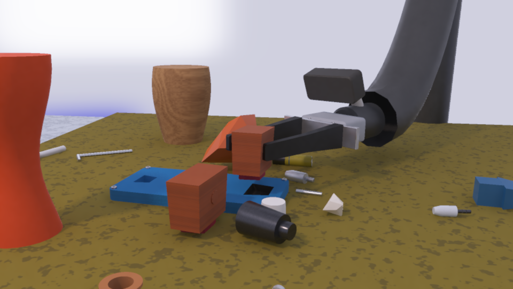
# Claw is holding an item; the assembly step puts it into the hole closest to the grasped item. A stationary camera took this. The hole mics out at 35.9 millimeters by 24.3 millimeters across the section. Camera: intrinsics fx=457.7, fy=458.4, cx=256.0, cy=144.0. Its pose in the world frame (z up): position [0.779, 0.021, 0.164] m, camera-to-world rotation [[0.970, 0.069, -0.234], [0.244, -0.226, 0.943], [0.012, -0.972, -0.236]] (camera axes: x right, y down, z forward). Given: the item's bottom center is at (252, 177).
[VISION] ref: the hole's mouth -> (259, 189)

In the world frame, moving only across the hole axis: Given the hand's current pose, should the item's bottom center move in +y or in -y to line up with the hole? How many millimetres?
Can't tell exactly from this view: probably between 7 mm -y and 4 mm +y. A closer look or another angle would help.
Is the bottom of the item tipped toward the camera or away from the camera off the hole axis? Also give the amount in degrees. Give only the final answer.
4° toward
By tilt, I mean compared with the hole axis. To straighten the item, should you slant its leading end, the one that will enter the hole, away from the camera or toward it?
away
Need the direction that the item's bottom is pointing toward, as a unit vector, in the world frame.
[0.00, -0.08, -1.00]
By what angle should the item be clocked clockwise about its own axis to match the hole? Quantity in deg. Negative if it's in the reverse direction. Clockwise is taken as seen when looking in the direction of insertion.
0
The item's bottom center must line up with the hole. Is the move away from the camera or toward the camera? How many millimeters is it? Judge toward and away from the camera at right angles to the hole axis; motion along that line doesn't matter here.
Hard to tell from this view: probably between 11 mm toward and 2 mm away. A closer look or another angle would help.
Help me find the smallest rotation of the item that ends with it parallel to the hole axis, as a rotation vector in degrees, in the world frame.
[4, 0, 0]
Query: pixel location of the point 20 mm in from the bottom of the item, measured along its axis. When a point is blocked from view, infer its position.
(253, 157)
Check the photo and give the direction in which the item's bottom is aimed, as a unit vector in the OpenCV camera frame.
[-0.03, 0.99, 0.16]
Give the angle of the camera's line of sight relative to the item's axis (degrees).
77
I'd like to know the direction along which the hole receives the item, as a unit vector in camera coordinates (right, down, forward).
[-0.01, 0.97, 0.24]
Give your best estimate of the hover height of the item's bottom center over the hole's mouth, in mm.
13
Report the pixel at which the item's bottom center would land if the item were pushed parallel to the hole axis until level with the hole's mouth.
(252, 189)
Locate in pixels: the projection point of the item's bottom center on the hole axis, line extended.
(259, 177)
